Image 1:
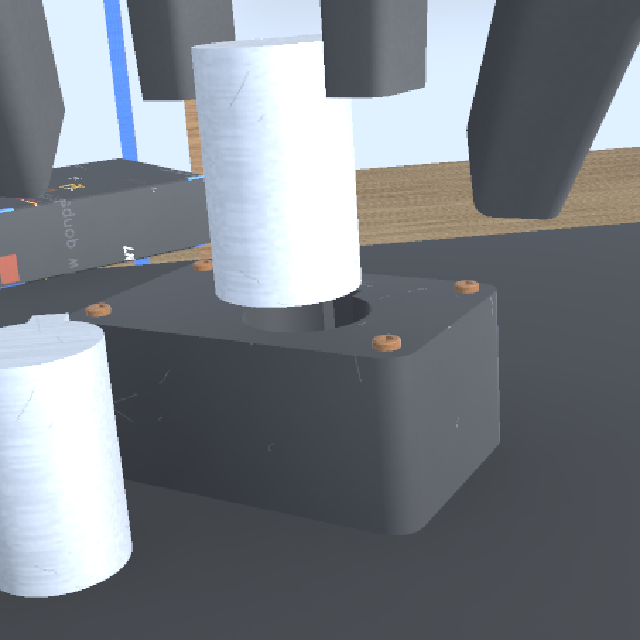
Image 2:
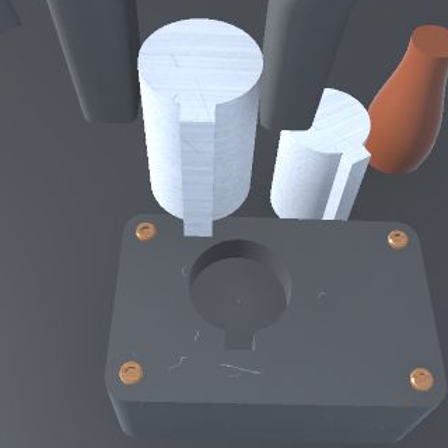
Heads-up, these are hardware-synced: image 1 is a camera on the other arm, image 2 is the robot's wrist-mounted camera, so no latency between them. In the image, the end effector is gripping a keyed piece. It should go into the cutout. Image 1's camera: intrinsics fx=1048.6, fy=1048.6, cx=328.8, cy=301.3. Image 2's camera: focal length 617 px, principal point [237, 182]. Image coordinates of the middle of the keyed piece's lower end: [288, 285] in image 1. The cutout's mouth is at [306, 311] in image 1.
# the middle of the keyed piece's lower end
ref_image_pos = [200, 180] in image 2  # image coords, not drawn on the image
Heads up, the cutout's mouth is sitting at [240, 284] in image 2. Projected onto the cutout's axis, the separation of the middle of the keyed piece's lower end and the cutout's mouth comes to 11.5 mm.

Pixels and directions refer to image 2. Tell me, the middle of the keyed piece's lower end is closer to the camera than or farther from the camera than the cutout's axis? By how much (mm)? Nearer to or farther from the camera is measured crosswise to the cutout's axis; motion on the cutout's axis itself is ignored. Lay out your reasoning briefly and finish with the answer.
Image 2: bottom at [200, 180], cutout at [240, 284]
Image 1: bottom at [288, 285], cutout at [306, 311]
Let g be the gap along the axis, d the offset away from image 2's camera, and s the offset to the right in image 2
s ≈ -10.4 mm
In image 2 it looks 22.6 mm out along the axis: 0.45 g + 0.89 d + 0.07 s = 22.6
In image 1 it looks 4.4 mm out along the axis: 0.96 g - 0.24 d + 0.16 s = 4.4
Solving: g = 11.4 mm, d = 20.4 mm
Answer: farther, 20.4 mm

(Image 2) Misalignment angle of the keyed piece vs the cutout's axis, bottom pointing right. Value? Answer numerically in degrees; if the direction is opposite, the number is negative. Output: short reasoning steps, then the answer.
Bottom at [200, 180]
30 mm back along its center line: [200, 88]
If it were straight, that would be at [201, 89]
The difference has a component of 0.9 px left
At about 5.16 px/mm, that's 0.9 / 5.16 = 0.2 mm
Its top leans asin(0.2 / 30) = 0° that way
Answer: 0

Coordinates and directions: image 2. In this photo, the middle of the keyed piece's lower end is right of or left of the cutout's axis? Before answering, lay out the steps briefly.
Bottom at [200, 180], cutout at [240, 284]
Gap along the axis ≈ 11.5 mm
Pushed straight in, it lands at [200, 207]
Its miss has a component of 43.7 px left
Scale that way ≈ 4.18 px/mm
Offset = 43.7 / 4.18 = 10.5 mm
Answer: left

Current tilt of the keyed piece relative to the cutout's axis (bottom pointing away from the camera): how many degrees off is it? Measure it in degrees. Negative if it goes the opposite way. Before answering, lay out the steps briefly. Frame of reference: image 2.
If it were straight, the keyed piece would be seen about 36° from end-on
It's seen about 36° from end-on
Its top leans 36 - 36 = 0°
Answer: 0
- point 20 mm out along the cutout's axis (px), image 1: [298, 204]
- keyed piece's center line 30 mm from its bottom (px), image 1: [273, 93]
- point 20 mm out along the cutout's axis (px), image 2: [245, 240]
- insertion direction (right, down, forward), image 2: [-0.05, 0.58, 0.81]
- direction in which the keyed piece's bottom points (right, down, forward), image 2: [-0.05, 0.59, 0.81]
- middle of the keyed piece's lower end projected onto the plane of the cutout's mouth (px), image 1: [294, 354]
